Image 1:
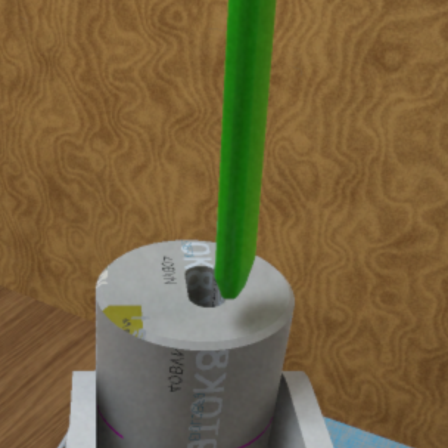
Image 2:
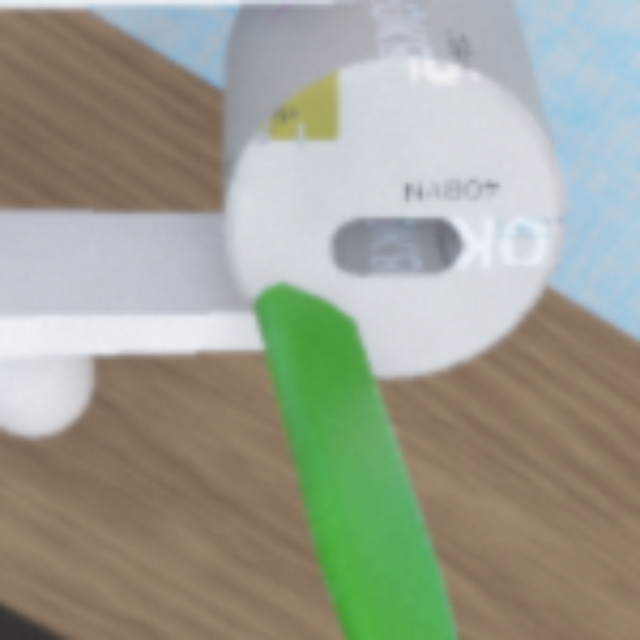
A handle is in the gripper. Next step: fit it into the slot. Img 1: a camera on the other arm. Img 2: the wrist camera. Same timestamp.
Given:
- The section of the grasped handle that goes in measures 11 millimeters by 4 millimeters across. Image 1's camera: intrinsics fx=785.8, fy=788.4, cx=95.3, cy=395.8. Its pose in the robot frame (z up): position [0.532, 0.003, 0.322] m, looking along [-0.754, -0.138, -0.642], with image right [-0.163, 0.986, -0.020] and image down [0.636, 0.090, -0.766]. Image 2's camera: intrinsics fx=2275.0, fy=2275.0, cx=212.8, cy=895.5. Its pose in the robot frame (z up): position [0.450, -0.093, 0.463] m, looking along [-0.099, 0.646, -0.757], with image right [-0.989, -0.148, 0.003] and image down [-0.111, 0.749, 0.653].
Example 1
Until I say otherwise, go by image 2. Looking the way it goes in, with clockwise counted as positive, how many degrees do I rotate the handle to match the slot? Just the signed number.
-26
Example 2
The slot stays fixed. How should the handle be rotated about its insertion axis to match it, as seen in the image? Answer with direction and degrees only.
counterclockwise 26 degrees
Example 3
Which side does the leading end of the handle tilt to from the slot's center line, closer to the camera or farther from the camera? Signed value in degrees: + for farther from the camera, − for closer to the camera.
2
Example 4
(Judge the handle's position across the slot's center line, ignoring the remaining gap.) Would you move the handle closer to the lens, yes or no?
Yes
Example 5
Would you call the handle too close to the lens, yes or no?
No
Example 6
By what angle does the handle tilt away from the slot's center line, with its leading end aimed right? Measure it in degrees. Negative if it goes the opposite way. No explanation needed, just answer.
-6
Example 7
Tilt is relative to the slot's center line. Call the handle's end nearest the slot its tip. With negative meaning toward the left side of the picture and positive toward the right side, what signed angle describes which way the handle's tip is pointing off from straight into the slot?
-6°
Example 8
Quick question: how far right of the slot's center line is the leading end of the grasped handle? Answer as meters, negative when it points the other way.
-0.010
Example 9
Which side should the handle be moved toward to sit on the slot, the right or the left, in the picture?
right
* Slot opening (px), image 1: (204, 285)
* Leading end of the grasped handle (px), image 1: (233, 290)
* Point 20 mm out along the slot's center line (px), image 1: (216, 173)
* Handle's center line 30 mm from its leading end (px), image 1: (247, 88)
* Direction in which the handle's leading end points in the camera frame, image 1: [0.04, 0.82, 0.56]
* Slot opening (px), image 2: (396, 246)
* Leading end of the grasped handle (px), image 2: (300, 301)
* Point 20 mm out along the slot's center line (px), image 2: (409, 345)
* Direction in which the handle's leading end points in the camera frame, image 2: [-0.10, -0.63, 0.77]
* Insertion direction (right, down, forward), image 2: [0.00, -0.67, 0.74]
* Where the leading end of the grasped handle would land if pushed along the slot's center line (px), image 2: (299, 276)
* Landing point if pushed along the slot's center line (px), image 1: (229, 318)
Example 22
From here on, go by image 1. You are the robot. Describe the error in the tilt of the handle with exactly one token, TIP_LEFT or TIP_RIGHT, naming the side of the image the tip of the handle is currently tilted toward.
TIP_RIGHT
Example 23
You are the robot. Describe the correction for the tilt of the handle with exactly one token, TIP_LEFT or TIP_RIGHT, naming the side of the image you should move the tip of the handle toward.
TIP_LEFT
